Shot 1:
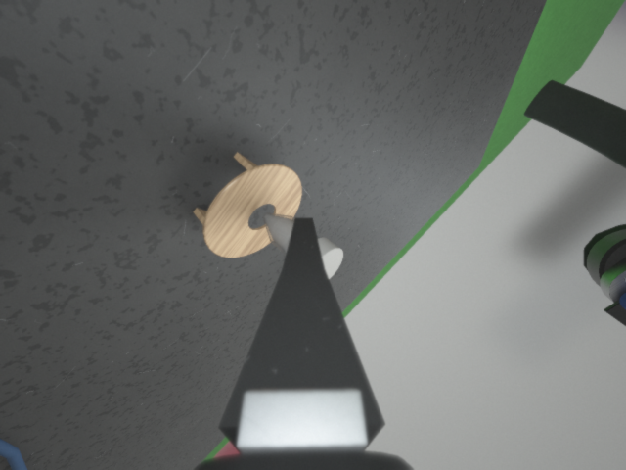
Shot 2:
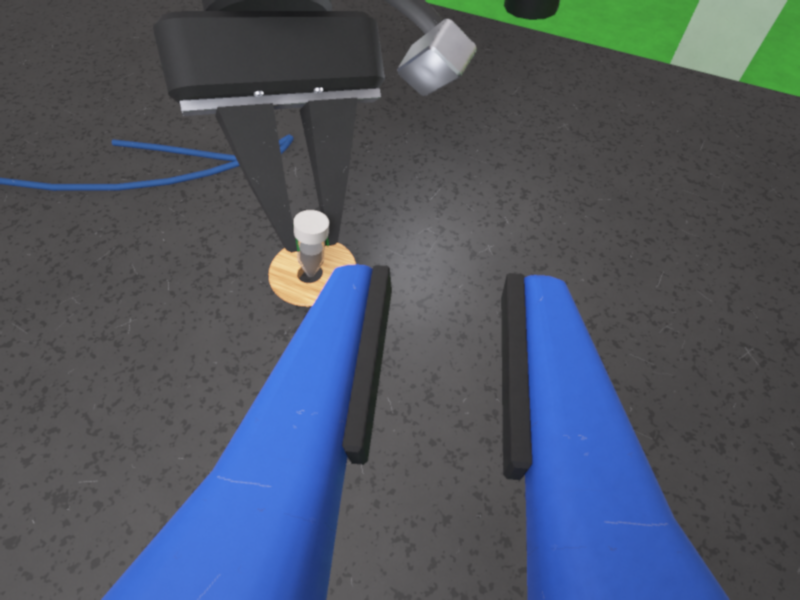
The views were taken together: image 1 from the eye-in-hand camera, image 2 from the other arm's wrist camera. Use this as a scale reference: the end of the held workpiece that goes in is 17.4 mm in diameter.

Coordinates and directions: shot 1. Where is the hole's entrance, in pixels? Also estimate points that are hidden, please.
[262, 217]

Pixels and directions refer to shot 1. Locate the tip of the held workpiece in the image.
[266, 216]

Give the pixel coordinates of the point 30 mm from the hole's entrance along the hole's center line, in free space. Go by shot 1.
[296, 253]

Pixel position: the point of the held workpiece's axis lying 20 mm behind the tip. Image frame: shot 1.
[288, 235]

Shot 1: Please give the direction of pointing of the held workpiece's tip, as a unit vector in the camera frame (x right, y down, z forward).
[-0.67, -0.52, 0.54]

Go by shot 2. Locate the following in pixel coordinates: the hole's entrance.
[309, 273]

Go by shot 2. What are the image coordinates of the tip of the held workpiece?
[310, 274]

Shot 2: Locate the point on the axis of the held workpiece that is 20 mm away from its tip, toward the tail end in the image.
[311, 254]

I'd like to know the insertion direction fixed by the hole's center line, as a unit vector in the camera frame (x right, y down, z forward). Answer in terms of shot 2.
[-0.01, 0.59, 0.81]

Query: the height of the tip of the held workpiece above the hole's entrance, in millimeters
0 mm

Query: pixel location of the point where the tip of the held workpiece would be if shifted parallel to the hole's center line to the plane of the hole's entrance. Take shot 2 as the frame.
[310, 275]

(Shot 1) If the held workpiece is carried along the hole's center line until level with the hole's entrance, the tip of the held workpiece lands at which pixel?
[265, 215]

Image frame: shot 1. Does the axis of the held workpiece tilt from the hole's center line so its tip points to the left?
yes

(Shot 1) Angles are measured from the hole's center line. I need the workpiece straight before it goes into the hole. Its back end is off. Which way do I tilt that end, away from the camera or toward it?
Away from the camera.

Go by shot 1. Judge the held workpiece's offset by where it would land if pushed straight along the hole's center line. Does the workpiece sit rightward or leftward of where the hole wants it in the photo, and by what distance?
Rightward, 2 mm

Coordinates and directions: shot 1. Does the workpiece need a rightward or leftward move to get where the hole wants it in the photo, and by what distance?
Leftward, 2 mm
